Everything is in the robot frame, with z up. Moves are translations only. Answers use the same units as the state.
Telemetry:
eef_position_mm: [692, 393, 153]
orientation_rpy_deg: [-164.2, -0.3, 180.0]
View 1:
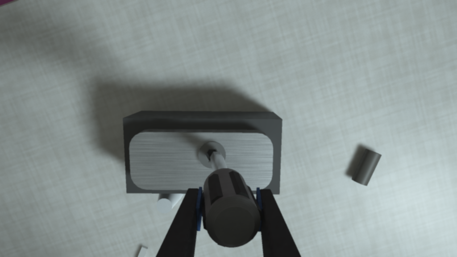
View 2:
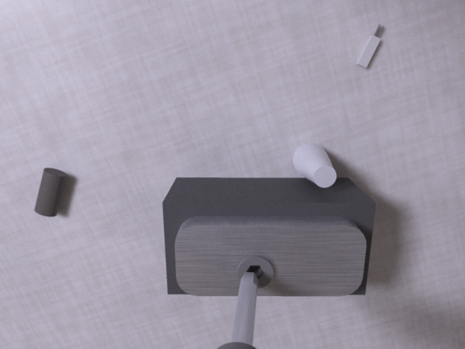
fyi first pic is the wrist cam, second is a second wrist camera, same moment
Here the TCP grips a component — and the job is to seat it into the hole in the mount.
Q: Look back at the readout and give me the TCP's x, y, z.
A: [692, 393, 153]

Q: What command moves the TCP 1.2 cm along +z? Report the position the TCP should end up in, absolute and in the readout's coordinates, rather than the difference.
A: [692, 393, 165]

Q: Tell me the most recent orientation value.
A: [-164.2, -0.3, 180.0]

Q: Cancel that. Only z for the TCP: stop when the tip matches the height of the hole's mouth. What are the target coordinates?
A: [692, 393, 148]
